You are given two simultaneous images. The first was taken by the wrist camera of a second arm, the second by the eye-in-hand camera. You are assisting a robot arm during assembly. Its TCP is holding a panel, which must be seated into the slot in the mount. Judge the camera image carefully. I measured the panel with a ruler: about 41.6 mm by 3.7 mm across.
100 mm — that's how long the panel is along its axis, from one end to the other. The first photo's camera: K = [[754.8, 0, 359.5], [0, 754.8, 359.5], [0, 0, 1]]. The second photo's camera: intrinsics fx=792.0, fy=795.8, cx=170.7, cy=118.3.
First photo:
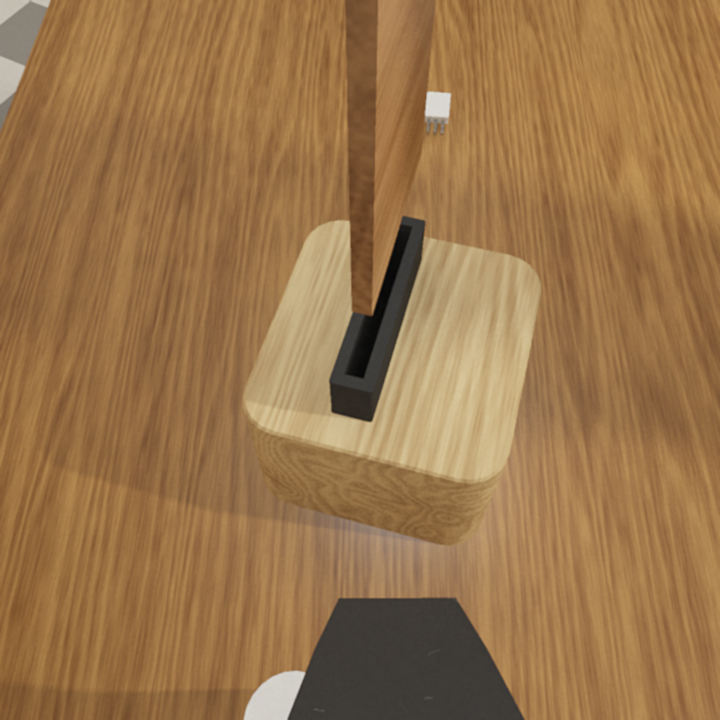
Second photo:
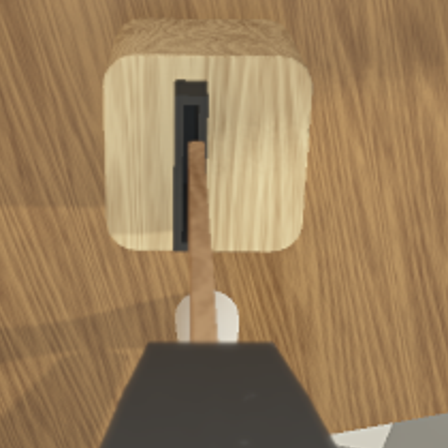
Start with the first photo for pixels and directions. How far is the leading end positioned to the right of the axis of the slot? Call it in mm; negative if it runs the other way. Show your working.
Leading end at [389, 226], slot at [380, 295]
Gap along the axis ≈ 23.4 mm
Pushed straight in, it lands at [385, 299]
Its miss has a component of 5.5 px right
Scale that way ≈ 4.61 px/mm
Offset = 5.5 / 4.61 = 1.2 mm
=> +1.2

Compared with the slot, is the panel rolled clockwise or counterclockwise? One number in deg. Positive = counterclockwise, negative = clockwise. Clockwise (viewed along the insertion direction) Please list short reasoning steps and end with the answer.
Across its leading end, its midline runs from [379, 225] to [398, 228]
Matched to the slot, that would run from [379, 224] to [398, 229]
So it's rolled about 1° counterclockwise
=> +1
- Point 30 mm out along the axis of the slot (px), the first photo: [384, 199]
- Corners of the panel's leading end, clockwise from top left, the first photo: [404, 149], [421, 153], [371, 316], [351, 312]
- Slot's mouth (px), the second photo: [190, 176]
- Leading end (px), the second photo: [196, 218]
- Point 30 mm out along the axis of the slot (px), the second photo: [191, 229]
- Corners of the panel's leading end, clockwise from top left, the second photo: [188, 141], [204, 141], [203, 290], [189, 290]
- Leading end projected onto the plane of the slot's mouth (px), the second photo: [194, 178]
